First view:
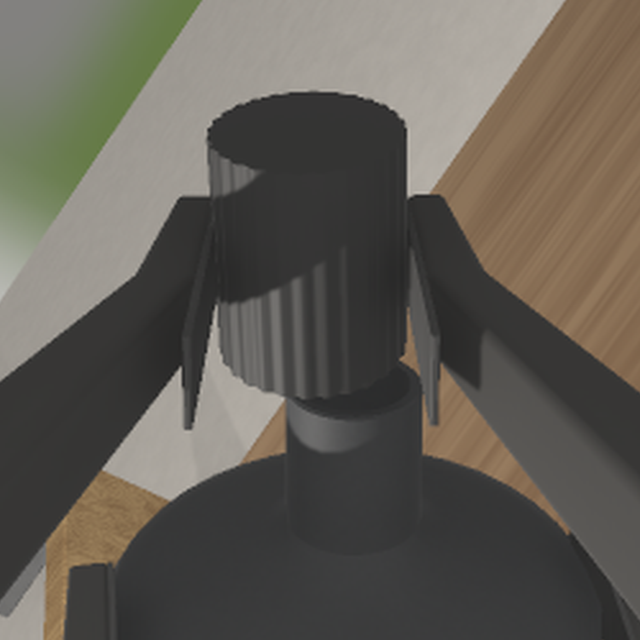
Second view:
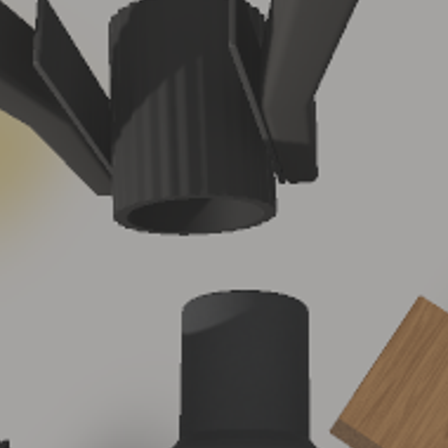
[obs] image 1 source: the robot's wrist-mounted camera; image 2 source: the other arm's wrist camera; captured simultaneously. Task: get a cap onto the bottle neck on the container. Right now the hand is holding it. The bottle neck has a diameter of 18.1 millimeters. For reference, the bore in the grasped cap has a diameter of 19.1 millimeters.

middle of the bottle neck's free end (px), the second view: (245, 308)
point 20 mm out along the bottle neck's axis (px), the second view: (245, 180)
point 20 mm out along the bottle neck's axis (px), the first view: (355, 238)
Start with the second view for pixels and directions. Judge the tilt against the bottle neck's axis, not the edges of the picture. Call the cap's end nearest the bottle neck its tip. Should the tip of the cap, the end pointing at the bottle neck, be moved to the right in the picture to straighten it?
No
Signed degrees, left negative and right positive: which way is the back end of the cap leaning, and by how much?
-3°
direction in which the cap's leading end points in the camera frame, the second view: [0.05, 0.98, -0.19]
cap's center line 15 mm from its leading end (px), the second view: (191, 113)
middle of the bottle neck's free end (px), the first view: (354, 382)
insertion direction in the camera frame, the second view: [0.00, 0.95, -0.31]
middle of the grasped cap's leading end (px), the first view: (313, 340)
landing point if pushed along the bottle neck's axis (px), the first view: (313, 421)
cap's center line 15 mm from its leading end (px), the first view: (310, 230)
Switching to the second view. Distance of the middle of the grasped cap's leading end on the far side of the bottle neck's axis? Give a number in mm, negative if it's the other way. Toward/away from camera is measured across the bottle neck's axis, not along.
-8.3
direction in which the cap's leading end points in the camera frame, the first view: [0.01, 0.94, 0.33]
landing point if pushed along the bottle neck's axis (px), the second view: (194, 290)
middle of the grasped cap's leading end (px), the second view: (195, 216)
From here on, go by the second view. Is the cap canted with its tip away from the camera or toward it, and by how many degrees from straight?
Tip away from the camera, 7°
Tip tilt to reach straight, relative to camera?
7° toward the camera.
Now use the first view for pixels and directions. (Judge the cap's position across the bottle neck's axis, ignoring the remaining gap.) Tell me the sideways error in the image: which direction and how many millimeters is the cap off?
Left, 5.2 mm
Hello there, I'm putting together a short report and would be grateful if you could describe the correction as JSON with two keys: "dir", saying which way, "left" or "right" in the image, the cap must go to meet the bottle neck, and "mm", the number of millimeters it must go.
{"dir": "right", "mm": 5.2}
